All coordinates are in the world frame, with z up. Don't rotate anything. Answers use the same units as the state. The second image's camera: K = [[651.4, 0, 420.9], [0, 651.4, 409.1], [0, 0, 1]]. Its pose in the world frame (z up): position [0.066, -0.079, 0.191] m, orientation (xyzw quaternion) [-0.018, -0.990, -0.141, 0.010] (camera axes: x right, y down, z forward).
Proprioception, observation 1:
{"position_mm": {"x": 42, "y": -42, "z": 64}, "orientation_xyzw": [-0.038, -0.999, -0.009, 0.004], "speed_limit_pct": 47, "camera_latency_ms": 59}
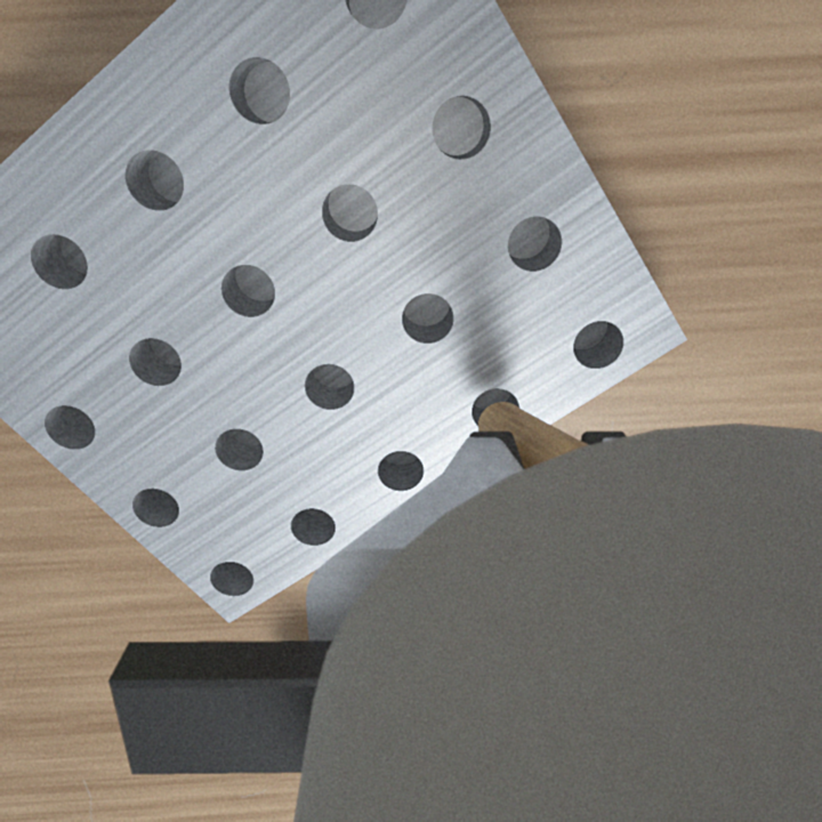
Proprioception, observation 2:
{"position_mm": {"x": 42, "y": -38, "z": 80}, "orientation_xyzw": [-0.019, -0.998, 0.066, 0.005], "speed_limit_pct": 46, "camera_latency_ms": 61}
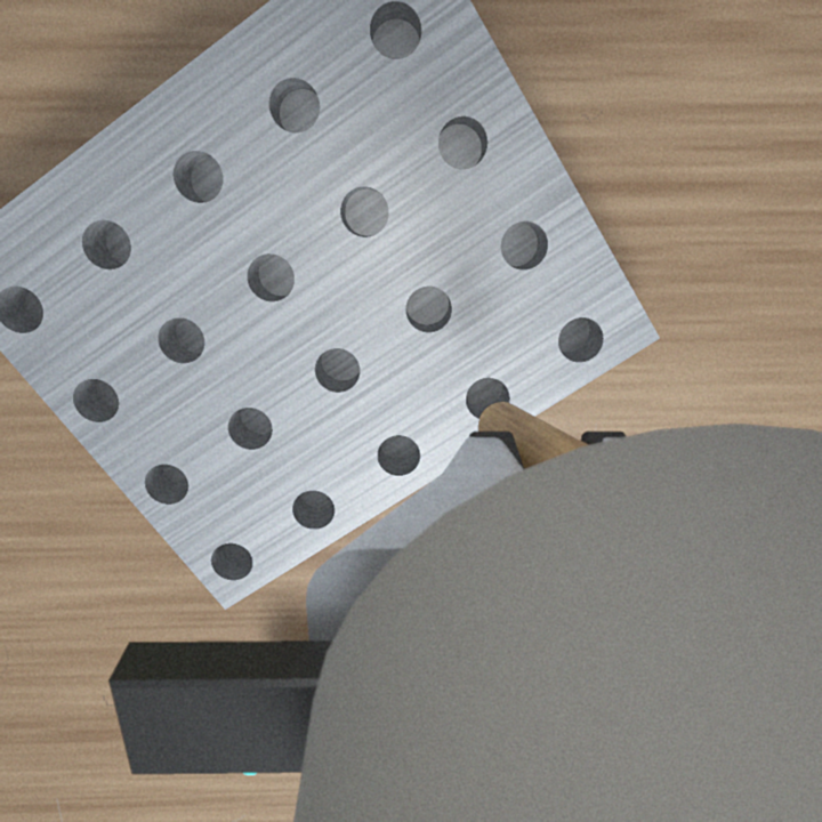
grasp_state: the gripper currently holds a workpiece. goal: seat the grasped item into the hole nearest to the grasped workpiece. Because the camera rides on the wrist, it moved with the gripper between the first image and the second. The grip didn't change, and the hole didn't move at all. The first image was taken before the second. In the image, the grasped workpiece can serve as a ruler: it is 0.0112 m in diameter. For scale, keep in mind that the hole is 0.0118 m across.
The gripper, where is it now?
{"x": 42, "y": -38, "z": 80}

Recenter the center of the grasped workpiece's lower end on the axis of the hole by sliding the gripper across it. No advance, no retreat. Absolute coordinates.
{"x": 42, "y": -38, "z": 80}

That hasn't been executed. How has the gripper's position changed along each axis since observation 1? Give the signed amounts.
{"x": 0, "y": 4, "z": 16}

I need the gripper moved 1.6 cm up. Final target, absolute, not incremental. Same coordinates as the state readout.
{"x": 42, "y": -38, "z": 96}
